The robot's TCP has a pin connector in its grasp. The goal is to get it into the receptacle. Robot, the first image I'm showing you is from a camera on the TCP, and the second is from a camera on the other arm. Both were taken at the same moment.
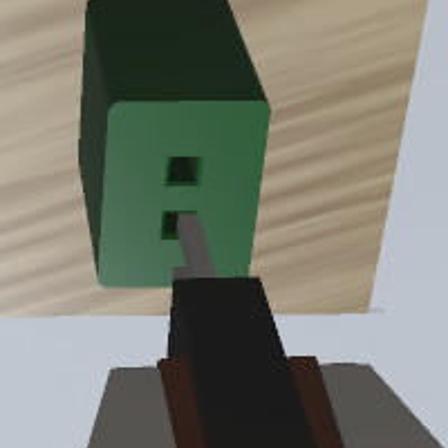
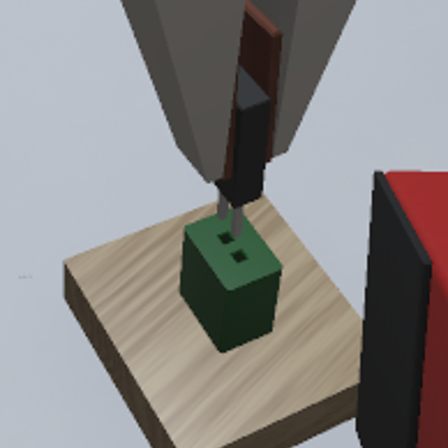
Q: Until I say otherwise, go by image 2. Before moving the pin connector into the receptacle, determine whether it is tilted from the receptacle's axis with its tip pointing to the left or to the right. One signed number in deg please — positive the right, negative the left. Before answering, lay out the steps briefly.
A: Tip at (229, 225)
30 mm back along its center line: (238, 112)
If it were straight, that would be at (241, 113)
The difference has a component of 3.9 px to the left
At about 5.63 px/mm, that's 3.9 / 5.63 = 0.7 mm
Its back end leans asin(0.7 / 30) = 1° that way, so its tip points to the right
Final answer: +1
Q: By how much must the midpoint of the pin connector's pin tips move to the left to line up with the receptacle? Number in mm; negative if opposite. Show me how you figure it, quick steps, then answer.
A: Tip at (229, 225), receptacle at (232, 247)
Gap along the axis ≈ 4.0 mm
Pushed straight in, it lands at (227, 239)
Its miss has a component of 6.2 px to the left
Scale that way ≈ 5.16 px/mm
Offset = 6.2 / 5.16 = 1.2 mm
Final answer: -1.2
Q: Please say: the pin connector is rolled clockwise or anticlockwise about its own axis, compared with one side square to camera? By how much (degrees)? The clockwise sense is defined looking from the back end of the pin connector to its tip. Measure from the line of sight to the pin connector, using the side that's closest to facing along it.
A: 35 degrees anticlockwise
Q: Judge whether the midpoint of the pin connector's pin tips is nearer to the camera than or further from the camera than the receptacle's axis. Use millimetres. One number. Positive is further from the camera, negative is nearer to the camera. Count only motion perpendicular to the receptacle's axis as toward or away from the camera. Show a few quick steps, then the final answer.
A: Image 2: tip at (229, 225), receptacle at (232, 247)
Image 1: tip at (184, 248), receptacle at (180, 198)
Let g be the gap along the axis, d the offset away from image 2's camera, and s the offset to the right in image 2
s ≈ -1.2 mm
In image 2 it looks 4.0 mm out along the axis: 0.65 g + 0.76 d = 4.0
In image 1 it looks -0.7 mm across the axis (right is positive): -0.8 d - 0.6 s = -0.7
Solving: g = 4.1 mm, d = 1.8 mm
Final answer: +1.8
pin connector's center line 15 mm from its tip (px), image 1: (217, 369)
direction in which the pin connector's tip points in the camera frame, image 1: [-0.01, -0.57, 0.82]
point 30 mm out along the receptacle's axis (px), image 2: (245, 137)
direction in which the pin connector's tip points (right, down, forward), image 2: [-0.02, 0.76, 0.65]
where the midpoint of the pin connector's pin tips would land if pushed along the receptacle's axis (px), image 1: (177, 220)
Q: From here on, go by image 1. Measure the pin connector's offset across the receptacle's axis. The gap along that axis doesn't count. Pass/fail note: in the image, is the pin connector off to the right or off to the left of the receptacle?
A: Off to the left
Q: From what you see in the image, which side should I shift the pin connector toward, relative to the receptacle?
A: The right
